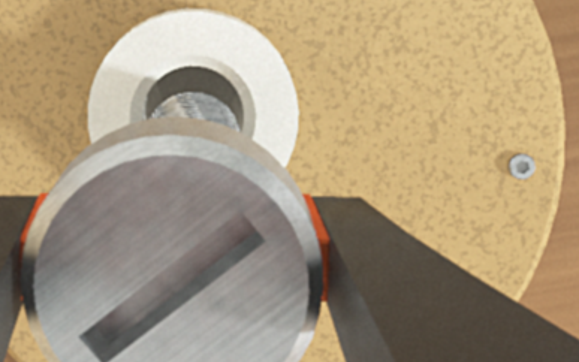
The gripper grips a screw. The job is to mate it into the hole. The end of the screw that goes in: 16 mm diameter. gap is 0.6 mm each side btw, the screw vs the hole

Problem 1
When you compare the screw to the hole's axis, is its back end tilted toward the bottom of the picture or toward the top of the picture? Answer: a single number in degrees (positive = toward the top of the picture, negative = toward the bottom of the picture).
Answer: 0
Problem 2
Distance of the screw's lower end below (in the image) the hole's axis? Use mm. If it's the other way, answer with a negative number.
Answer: 3.1
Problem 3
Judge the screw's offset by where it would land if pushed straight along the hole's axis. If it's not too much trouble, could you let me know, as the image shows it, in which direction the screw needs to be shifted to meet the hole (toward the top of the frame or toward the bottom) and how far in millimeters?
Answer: Toward the top of the frame, 3.1 mm
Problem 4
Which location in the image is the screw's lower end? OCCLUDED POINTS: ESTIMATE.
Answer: (193, 137)
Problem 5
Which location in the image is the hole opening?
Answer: (192, 118)
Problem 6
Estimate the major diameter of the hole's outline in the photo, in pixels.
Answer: 103
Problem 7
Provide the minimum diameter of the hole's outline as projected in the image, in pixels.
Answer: 101
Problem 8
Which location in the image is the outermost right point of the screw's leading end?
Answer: (237, 138)
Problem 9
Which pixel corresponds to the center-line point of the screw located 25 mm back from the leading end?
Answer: (188, 168)
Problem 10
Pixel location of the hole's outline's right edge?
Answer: (244, 118)
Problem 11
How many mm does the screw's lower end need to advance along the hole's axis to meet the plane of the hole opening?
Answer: Can't tell exactly from nearly end-on: roughly 0 to 6 mm. A side view would settle it.
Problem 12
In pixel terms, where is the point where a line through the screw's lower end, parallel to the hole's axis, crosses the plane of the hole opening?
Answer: (193, 136)
